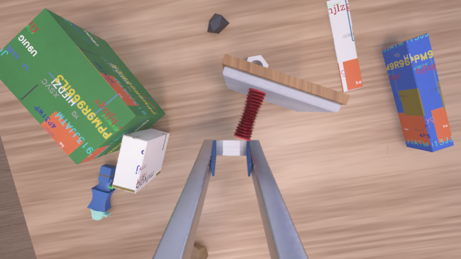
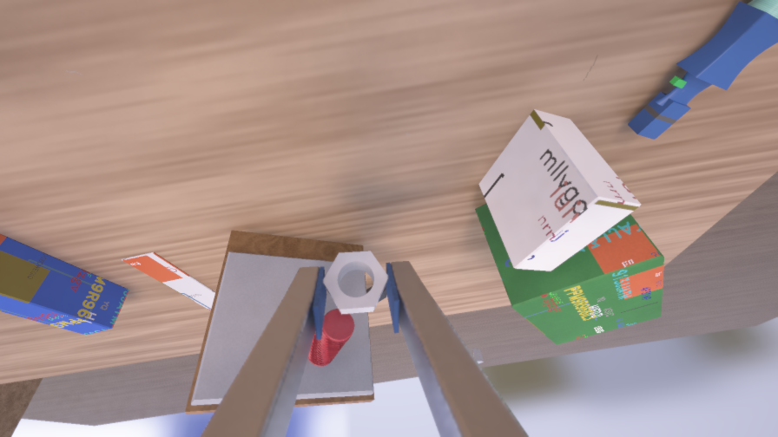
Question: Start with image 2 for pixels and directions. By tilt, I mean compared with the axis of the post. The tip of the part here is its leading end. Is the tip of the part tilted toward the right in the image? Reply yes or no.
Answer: yes
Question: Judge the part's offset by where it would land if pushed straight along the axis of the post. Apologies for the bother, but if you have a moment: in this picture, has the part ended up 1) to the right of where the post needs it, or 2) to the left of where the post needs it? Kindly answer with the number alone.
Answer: 1
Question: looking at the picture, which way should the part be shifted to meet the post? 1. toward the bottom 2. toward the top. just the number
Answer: 1
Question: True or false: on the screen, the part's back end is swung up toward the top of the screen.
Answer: False
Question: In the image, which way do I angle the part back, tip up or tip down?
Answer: Tip down
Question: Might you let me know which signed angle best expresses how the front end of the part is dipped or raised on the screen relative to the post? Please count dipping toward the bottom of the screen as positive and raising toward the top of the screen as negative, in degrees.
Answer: -16°
